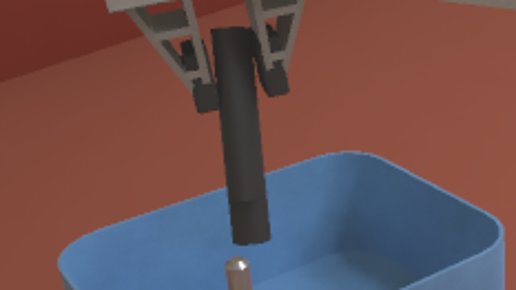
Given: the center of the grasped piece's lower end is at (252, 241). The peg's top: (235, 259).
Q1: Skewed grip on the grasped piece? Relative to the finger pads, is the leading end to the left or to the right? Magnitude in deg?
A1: Left, 8 degrees

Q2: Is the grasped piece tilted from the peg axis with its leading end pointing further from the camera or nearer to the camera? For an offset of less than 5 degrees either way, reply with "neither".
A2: Nearer

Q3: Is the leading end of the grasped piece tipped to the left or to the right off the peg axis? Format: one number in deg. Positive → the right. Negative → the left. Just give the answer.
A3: -3

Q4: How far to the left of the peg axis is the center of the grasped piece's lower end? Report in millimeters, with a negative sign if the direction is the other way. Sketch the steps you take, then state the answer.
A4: Leading end at (252, 241), peg at (235, 259)
Gap along the axis ≈ 4.6 mm
Pushed straight on, it lands at (254, 254)
Its miss has a component of 18.5 px to the right
Scale that way ≈ 3.47 px/mm
Offset = 18.5 / 3.47 = 5.3 mm
Final answer: -5.3

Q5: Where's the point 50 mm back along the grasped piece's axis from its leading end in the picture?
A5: (235, 70)

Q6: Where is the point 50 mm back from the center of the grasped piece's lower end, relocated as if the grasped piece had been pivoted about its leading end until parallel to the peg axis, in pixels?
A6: (228, 79)

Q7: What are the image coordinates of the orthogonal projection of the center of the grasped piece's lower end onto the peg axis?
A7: (233, 245)
